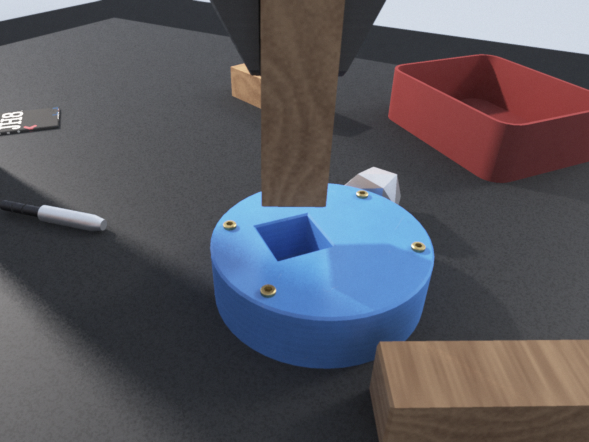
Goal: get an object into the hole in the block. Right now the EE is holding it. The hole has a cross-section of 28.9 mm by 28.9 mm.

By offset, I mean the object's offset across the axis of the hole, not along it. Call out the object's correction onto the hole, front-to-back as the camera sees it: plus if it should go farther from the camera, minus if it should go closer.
-2.4 mm

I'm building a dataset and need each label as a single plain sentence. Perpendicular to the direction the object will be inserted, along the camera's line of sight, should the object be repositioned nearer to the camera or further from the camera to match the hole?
It should be repositioned nearer to the camera.

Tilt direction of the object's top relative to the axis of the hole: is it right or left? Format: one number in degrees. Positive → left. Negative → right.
-1

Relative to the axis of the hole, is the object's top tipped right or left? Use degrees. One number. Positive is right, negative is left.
1

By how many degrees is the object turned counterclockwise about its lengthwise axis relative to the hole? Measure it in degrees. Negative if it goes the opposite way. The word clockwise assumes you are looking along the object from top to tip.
-22

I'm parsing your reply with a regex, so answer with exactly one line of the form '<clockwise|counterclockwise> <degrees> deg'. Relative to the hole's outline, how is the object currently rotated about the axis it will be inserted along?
clockwise 22 deg

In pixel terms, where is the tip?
[292, 191]

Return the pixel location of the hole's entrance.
[293, 235]

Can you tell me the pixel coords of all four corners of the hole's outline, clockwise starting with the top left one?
[255, 226], [307, 213], [333, 245], [277, 260]

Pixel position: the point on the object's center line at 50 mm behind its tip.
[296, 86]

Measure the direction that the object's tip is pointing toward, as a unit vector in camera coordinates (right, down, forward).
[-0.04, 0.81, 0.59]

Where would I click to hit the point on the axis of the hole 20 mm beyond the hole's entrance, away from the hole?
[294, 201]

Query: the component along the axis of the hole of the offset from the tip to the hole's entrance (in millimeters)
23.8 mm

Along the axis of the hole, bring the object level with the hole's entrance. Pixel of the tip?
[291, 232]

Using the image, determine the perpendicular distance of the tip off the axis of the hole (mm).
2.6 mm
